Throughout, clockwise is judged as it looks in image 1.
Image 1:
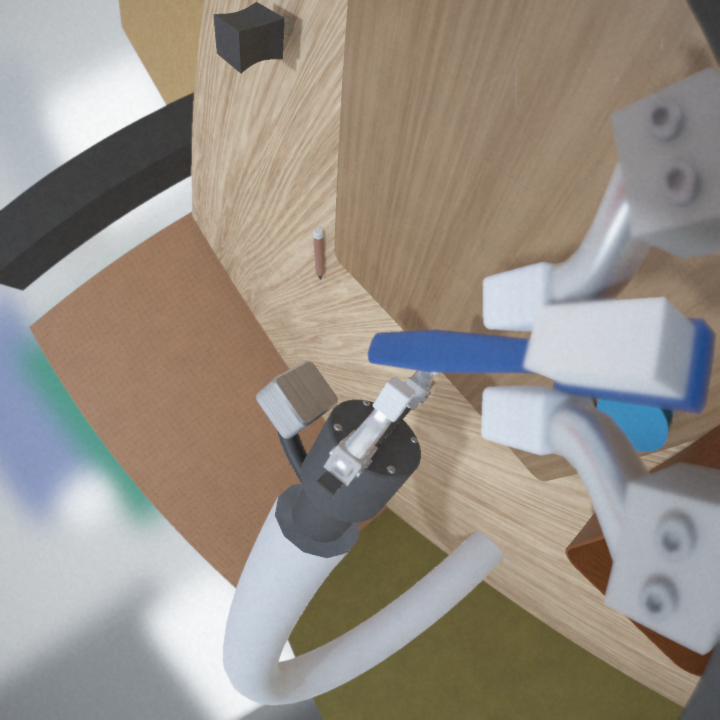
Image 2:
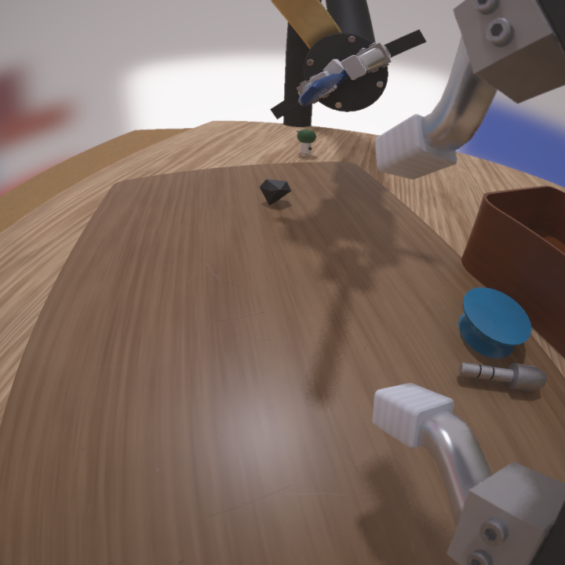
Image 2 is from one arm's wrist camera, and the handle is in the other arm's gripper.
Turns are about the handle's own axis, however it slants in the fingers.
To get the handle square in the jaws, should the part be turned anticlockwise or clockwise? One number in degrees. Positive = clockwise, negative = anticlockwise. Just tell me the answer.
-16
